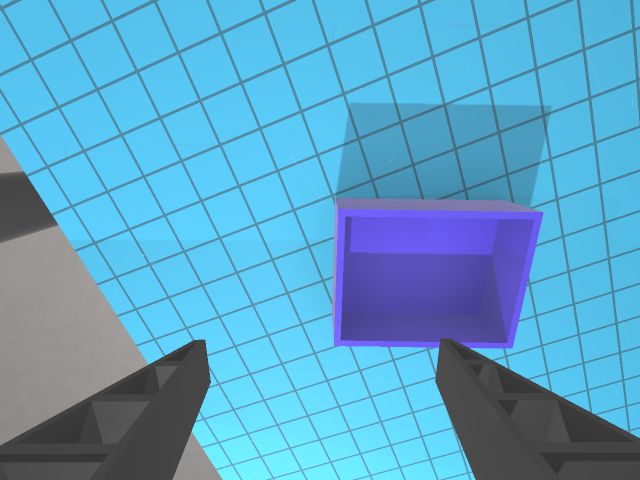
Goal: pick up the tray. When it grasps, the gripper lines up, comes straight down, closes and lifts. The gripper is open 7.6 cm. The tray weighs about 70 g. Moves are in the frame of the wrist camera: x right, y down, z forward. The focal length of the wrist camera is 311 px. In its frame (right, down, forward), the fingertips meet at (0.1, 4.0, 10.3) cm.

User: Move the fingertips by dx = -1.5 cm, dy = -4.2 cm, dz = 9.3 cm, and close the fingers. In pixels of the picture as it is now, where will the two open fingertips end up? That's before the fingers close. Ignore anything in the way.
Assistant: (237, 237) and (358, 236)

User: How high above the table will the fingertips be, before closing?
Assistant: 1.2 cm

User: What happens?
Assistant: It's held firmly, and lifts cleanly.
